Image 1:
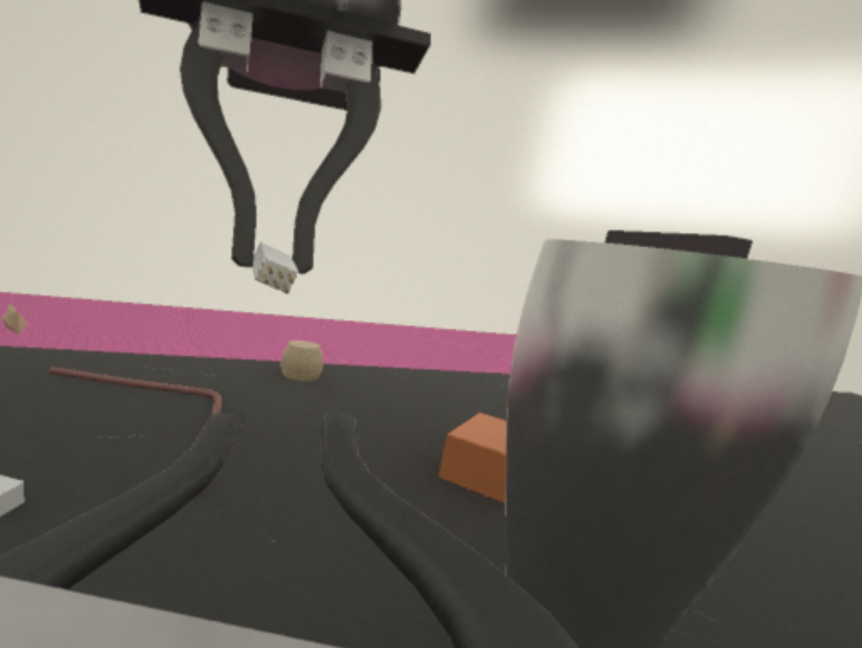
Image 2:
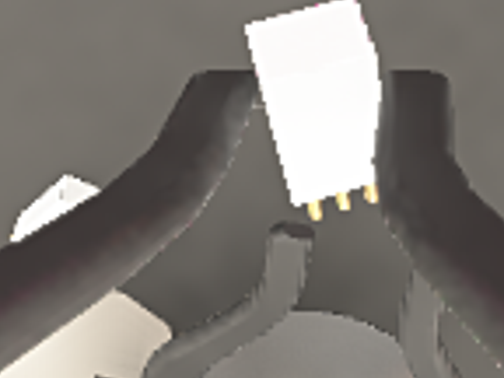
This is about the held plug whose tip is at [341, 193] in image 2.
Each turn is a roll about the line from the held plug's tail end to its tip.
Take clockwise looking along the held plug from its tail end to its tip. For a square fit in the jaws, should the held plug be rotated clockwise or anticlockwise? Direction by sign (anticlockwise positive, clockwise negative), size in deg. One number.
-18
